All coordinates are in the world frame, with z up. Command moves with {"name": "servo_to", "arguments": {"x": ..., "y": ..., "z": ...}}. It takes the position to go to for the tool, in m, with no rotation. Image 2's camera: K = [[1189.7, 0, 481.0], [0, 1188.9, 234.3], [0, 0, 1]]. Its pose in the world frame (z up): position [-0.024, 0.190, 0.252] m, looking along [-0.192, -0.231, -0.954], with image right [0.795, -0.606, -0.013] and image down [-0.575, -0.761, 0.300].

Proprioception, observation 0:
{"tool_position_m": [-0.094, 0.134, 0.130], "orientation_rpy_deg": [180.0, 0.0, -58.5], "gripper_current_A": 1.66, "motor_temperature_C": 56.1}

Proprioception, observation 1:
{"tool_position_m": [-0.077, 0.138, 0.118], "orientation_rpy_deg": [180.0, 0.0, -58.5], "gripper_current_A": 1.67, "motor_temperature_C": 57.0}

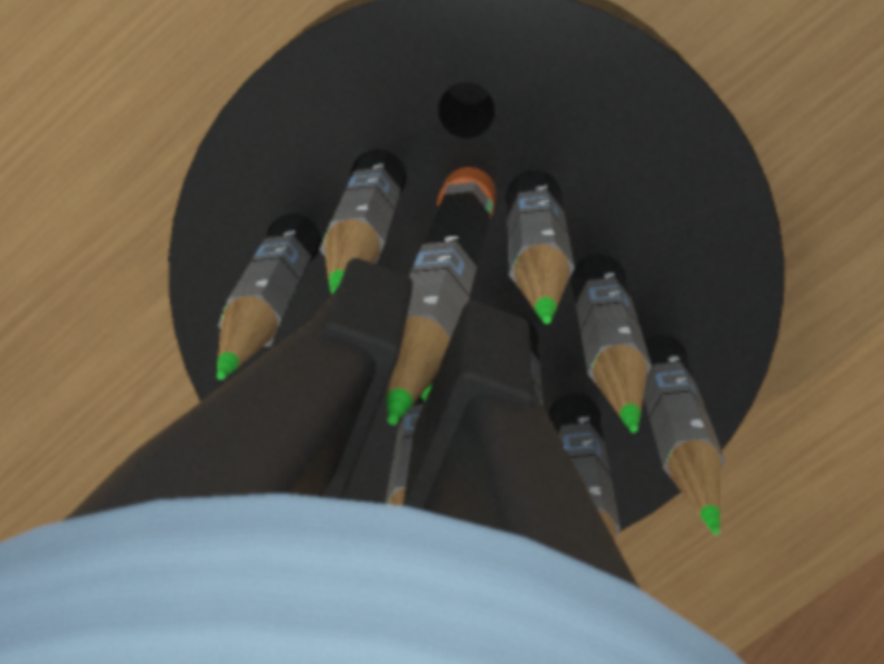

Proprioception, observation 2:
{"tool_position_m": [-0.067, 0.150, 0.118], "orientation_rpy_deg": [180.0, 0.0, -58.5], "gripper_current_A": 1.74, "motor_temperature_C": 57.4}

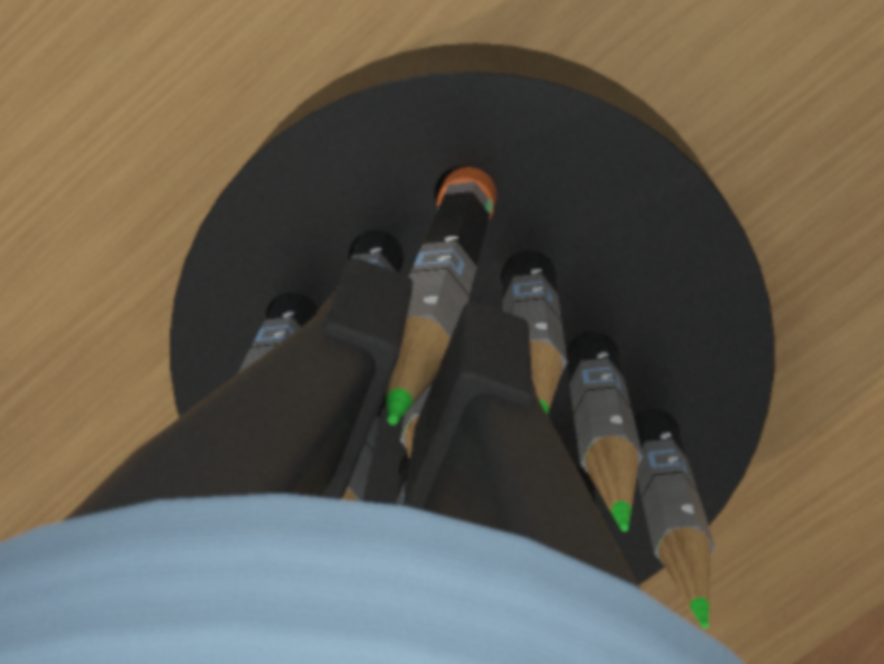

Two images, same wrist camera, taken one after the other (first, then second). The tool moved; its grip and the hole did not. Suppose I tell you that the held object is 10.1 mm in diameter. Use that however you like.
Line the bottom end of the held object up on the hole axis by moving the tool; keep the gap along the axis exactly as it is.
{"name": "servo_to", "arguments": {"x": -0.068, "y": 0.150, "z": 0.118}}
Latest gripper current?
1.74 A
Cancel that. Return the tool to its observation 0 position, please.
{"name": "servo_to", "arguments": {"x": -0.094, "y": 0.134, "z": 0.130}}
